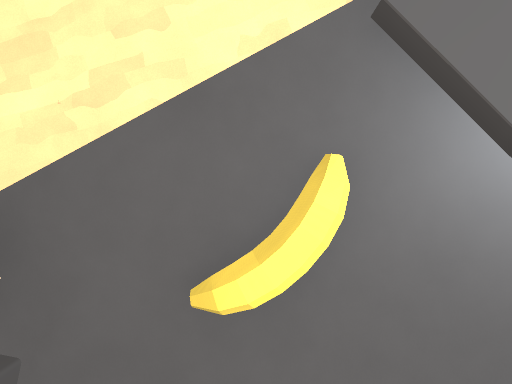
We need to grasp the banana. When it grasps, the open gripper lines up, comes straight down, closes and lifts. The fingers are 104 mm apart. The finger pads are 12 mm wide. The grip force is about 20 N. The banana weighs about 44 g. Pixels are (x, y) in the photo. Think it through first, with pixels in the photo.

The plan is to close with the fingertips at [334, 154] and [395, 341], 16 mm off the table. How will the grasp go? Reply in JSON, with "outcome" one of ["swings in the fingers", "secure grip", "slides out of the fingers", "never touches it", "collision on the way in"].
Way in: clear.
The fingers overlap it by 5 mm from their tips.
They meet a corner or a slope.
That's too steep for friction to hold.
Answer: {"outcome": "slides out of the fingers"}
